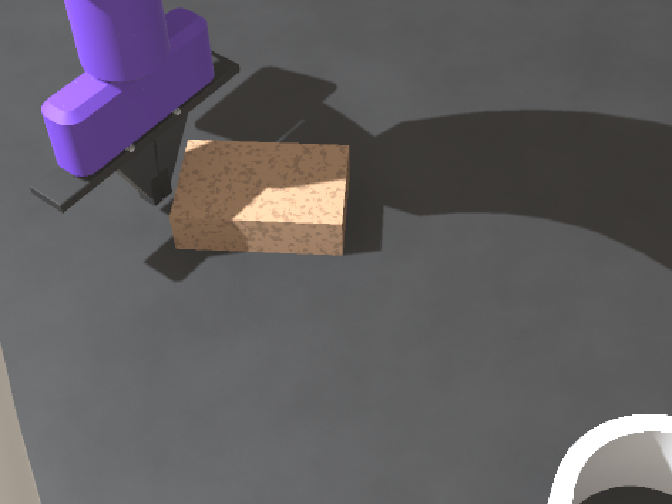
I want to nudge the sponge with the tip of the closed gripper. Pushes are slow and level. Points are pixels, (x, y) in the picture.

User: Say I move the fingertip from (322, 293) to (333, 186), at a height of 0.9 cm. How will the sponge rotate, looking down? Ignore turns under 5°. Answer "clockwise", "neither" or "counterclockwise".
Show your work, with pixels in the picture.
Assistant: In the picture, it goes mostly up.
The center of mass is at (263, 196). Projected to the push's height, it's at (264, 201).
The push's line passes right of the center of mass.
Pushing up, right of the center of mass, turns it counterclockwise.
Answer: counterclockwise
